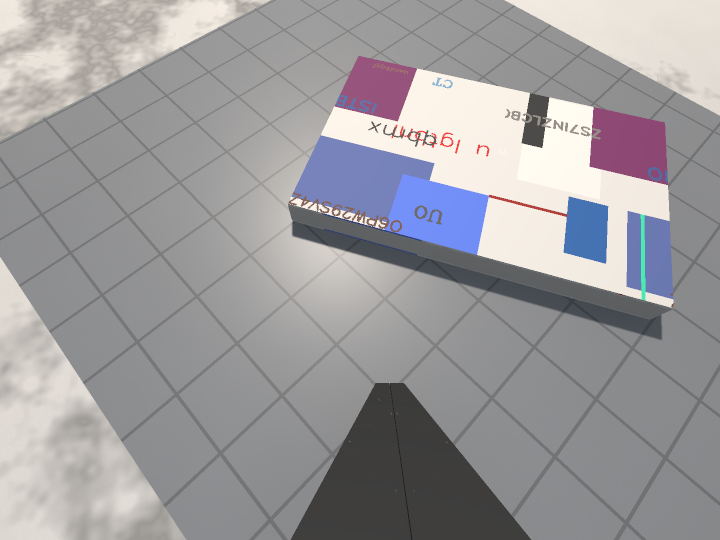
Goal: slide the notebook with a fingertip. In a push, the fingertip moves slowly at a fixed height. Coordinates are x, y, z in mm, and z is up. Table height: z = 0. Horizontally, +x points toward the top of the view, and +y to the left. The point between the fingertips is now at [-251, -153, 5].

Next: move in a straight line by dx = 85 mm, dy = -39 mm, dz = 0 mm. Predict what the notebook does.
It slides along with almost no turn.

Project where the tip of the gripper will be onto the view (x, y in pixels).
[481, 173]

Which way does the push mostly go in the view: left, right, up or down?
up

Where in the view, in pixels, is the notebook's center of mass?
[484, 170]

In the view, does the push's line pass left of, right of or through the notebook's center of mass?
Through it

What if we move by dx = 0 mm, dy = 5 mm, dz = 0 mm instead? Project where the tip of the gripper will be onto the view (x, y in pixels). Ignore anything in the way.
[371, 398]

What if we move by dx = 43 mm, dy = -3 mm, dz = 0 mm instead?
[392, 267]
